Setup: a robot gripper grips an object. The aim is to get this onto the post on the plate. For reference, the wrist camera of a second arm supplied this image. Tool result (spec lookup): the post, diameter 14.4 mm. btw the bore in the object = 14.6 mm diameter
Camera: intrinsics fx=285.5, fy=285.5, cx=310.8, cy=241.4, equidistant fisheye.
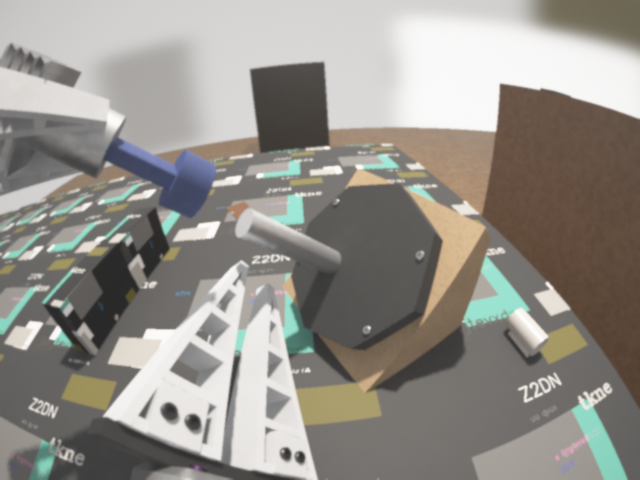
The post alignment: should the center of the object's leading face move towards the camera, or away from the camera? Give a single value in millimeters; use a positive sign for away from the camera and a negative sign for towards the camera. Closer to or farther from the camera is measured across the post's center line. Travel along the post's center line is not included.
8
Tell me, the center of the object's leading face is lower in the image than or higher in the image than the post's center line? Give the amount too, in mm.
Higher, 4 mm
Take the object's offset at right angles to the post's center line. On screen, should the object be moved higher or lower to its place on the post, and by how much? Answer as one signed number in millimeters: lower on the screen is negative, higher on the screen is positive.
-4 mm
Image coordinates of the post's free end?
(244, 222)
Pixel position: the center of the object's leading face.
(201, 191)
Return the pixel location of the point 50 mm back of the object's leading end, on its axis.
(86, 136)
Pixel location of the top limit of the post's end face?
(250, 208)
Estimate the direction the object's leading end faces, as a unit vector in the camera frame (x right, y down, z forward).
[0.69, 0.34, 0.64]
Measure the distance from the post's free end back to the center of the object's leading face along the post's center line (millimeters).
27 mm
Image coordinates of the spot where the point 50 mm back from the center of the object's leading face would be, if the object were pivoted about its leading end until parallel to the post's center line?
(86, 136)
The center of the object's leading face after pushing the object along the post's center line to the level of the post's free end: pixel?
(255, 217)
